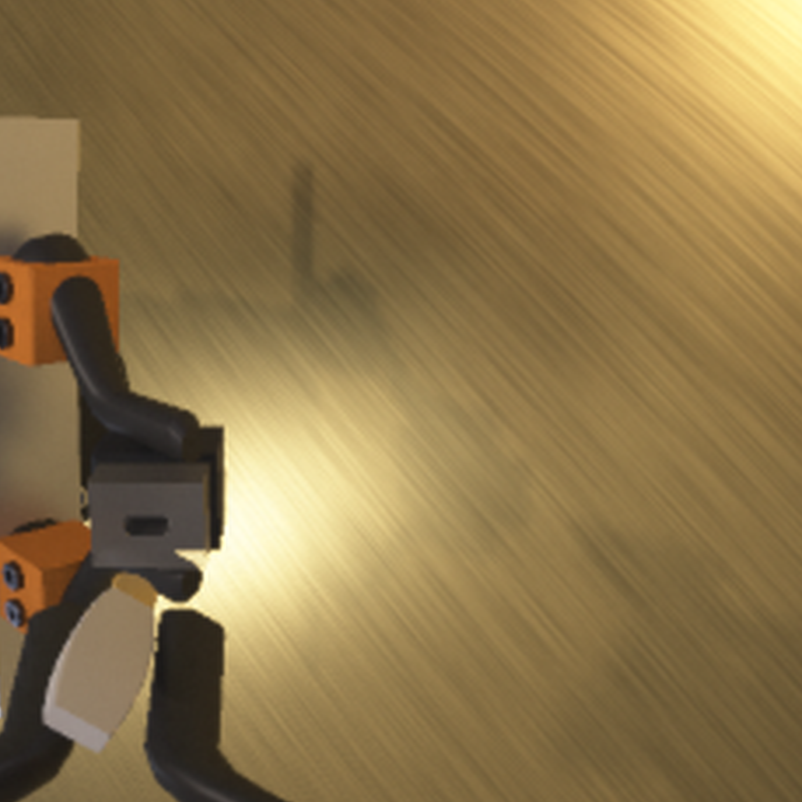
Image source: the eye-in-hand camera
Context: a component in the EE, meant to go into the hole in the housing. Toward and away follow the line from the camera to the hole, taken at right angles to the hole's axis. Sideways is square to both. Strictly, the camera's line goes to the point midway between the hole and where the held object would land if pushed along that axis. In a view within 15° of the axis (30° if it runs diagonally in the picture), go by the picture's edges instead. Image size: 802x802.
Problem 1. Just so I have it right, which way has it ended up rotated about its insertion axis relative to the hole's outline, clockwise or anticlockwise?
Clockwise
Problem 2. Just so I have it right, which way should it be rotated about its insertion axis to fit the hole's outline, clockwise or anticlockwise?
Anticlockwise
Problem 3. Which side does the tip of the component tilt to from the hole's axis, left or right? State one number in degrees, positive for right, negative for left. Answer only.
1
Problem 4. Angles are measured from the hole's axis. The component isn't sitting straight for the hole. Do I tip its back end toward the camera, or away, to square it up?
Away
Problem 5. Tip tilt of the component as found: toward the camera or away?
As found, the tip is tilted 3° away from the camera.
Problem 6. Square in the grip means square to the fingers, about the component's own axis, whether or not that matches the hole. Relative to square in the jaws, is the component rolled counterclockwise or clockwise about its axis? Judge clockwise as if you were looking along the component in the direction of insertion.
clockwise
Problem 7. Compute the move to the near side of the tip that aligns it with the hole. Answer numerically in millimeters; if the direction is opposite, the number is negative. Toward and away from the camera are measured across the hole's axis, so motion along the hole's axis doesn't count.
0.0
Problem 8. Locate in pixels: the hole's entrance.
(146, 526)
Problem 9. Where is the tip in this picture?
(139, 580)
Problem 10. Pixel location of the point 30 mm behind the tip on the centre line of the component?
(96, 682)
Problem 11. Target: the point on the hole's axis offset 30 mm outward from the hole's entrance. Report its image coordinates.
(112, 613)
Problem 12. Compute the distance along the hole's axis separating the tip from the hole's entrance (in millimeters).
18.6 mm
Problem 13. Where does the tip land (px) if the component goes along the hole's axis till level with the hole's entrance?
(157, 530)
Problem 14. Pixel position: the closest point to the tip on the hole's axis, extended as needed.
(127, 575)
